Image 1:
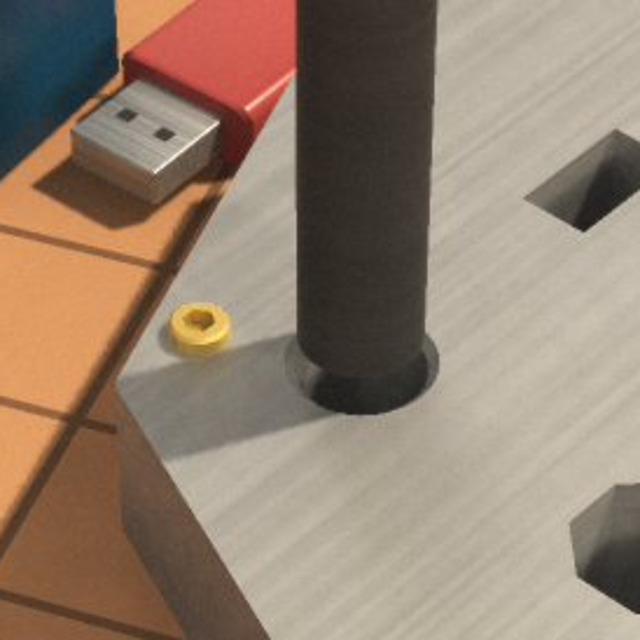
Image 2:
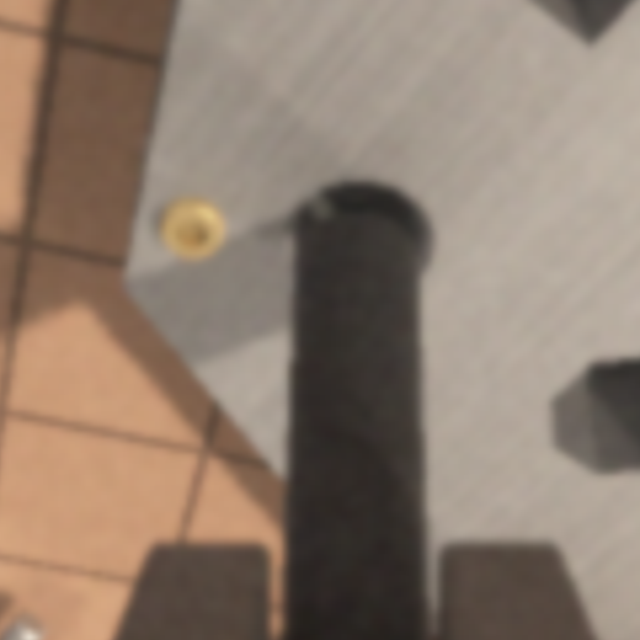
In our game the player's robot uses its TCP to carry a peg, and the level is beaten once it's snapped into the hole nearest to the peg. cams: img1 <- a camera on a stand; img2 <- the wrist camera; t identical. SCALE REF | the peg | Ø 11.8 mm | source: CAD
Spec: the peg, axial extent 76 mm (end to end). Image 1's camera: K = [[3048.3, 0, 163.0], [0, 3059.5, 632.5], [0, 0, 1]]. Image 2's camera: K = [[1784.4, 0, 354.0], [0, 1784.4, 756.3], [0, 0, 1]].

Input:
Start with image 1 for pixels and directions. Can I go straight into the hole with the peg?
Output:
Yes. It's lined up and straight, so push it straight in.
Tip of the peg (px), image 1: (360, 333)
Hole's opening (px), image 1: (361, 361)
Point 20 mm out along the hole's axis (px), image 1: (365, 193)
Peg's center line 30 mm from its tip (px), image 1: (365, 69)
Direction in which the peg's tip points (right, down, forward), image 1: [0.03, 0.67, 0.74]
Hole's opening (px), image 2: (358, 244)
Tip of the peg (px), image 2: (356, 266)
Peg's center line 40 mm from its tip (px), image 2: (355, 578)
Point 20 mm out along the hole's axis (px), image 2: (358, 383)
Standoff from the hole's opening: 3.4 mm
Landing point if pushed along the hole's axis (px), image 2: (356, 244)
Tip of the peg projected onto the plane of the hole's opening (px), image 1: (360, 361)
